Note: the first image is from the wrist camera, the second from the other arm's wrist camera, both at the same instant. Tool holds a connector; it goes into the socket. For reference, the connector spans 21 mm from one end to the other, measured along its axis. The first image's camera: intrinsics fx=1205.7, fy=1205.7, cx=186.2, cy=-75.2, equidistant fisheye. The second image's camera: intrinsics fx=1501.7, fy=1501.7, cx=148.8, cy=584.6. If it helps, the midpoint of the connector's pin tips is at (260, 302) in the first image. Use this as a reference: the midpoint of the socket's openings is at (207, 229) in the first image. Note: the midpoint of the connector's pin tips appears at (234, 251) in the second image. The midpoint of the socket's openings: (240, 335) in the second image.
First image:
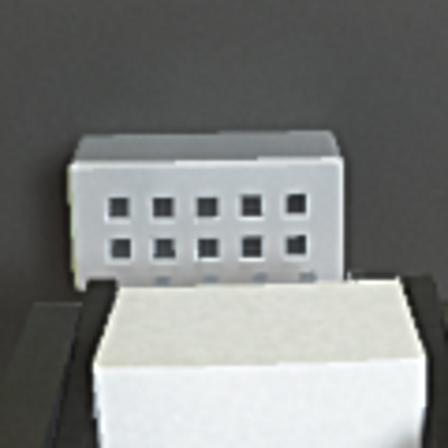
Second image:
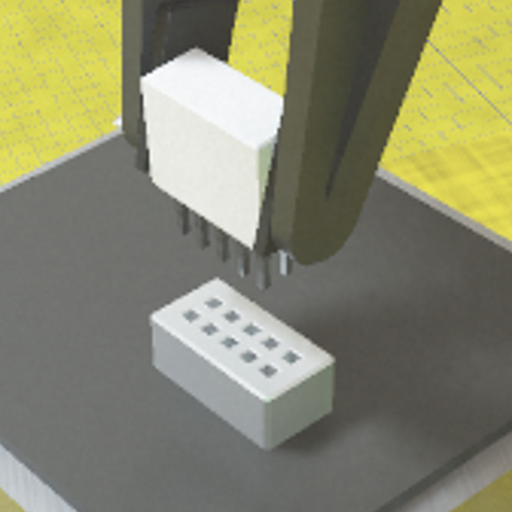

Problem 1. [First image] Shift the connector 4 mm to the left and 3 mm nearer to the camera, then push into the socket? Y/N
No. Swing the connector's rear end 2 degrees to the right and 4 degrees further from the camera, pivoting on its leading end. Then make that move, and guide it straight in.
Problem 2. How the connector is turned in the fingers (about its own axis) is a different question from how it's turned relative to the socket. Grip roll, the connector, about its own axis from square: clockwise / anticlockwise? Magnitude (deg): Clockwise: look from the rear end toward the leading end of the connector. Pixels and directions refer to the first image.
Anticlockwise, 2 degrees
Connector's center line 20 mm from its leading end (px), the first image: (260, 421)
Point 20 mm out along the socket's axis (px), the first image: (205, 338)
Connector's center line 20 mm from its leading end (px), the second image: (225, 105)
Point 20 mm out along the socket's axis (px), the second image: (237, 191)
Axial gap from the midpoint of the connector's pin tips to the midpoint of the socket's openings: 9 mm
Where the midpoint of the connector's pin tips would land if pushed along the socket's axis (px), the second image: (235, 310)
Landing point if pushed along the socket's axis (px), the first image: (256, 258)
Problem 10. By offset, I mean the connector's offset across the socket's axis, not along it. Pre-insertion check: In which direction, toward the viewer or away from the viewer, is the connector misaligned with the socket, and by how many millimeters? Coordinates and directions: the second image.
Away from the viewer, 5 mm
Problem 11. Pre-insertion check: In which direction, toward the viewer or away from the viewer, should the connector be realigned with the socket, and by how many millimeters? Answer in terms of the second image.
Toward the viewer, 5 mm
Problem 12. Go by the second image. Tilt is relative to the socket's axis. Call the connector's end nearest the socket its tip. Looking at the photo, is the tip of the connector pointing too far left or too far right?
It's pointing too far right.
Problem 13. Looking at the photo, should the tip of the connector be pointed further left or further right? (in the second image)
It should be pointed further left.
